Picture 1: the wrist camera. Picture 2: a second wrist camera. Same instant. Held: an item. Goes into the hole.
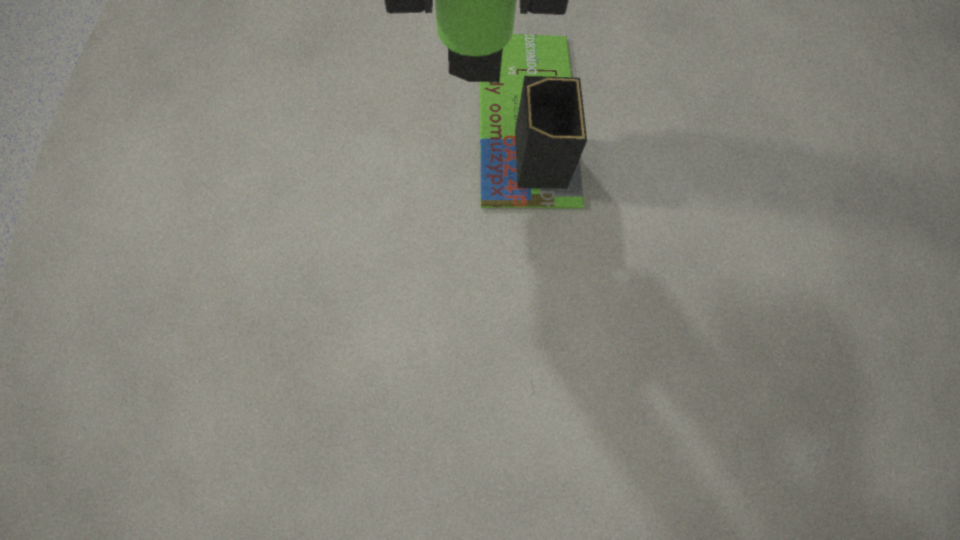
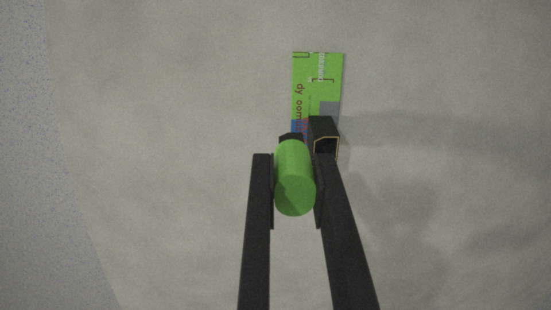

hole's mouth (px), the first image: [555, 107]
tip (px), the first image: [474, 55]
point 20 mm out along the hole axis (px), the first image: [566, 64]
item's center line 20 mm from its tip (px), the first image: [475, 5]
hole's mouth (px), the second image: [325, 151]
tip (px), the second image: [290, 146]
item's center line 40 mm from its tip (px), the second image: [294, 187]
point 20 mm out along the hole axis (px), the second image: [330, 168]
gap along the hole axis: 11.1 mm
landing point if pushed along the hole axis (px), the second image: [289, 137]
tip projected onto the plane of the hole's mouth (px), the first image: [473, 79]
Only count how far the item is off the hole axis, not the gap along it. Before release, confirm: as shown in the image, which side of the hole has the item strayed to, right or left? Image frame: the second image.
Left
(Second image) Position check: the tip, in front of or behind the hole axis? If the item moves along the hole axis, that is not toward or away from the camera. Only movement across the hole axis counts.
in front
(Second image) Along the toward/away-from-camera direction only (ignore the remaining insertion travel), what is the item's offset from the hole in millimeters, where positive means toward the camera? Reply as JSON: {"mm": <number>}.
{"mm": 14.1}
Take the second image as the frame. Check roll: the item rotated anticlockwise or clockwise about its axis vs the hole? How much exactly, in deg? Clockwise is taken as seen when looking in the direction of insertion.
0 deg
